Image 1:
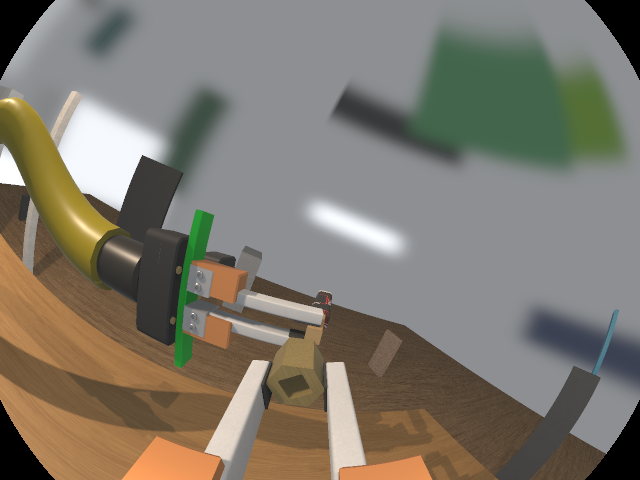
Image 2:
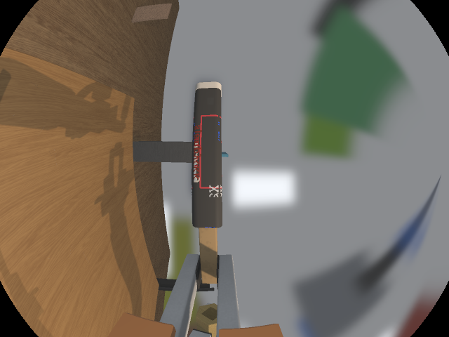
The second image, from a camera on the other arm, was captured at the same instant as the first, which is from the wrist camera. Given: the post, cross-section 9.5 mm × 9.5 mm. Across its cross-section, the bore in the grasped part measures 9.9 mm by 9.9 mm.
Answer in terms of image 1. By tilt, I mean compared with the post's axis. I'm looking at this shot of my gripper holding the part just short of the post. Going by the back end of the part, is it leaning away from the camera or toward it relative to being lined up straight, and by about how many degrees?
Away from the camera, 3°

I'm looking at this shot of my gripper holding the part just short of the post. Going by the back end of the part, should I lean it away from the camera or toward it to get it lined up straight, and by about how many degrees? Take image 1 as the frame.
Toward the camera, 3°

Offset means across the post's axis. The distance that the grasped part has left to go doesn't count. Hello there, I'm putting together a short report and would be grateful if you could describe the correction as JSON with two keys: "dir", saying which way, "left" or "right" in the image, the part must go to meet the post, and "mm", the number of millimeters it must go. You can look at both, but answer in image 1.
{"dir": "right", "mm": 3}

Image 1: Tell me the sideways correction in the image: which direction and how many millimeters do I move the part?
Right, 3 mm

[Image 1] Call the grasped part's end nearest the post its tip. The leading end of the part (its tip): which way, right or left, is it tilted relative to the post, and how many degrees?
Left, 6°

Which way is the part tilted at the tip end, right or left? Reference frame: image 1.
Left
